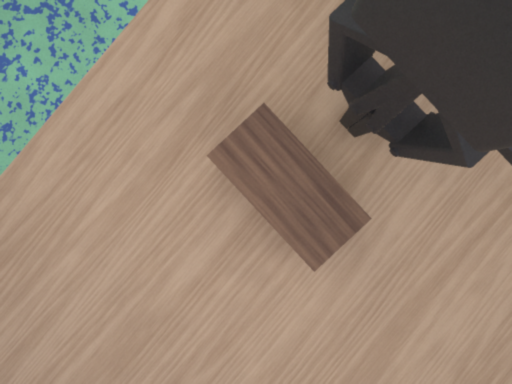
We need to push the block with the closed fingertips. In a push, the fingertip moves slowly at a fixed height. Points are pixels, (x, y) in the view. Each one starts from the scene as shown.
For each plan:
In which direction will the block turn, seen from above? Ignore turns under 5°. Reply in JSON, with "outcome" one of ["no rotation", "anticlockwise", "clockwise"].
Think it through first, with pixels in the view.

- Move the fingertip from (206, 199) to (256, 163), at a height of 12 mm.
Center of mass: (285, 187)
Looking along the push, its line passes 19 mm left of the center of mass.
Pushing on the left turns it clockwise.
Answer: {"outcome": "clockwise"}

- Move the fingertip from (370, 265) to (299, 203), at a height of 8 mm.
Center of mass: (285, 187)
The line of the push goes through the center of mass.
That leaves almost no lever to turn it.
Answer: {"outcome": "no rotation"}

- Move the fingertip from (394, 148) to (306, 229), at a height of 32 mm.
Center of mass: (285, 187)
Looking along the push, its line passes 20 mm left of the center of mass.
Pushing on the left turns it clockwise.
Answer: {"outcome": "clockwise"}

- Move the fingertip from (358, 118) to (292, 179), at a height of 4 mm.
Center of mass: (285, 187)
The line of the push goes through the center of mass.
That leaves almost no lever to turn it.
Answer: {"outcome": "no rotation"}

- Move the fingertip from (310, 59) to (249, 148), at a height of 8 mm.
Center of mass: (285, 187)
Looking along the push, its line passes 27 mm right of the center of mass.
Pushing on the right turns it counterclockwise.
Answer: {"outcome": "anticlockwise"}

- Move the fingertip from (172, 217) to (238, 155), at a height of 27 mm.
Center of mass: (285, 187)
Looking along the push, its line passes 27 mm left of the center of mass.
Pushing on the left turns it clockwise.
Answer: {"outcome": "clockwise"}
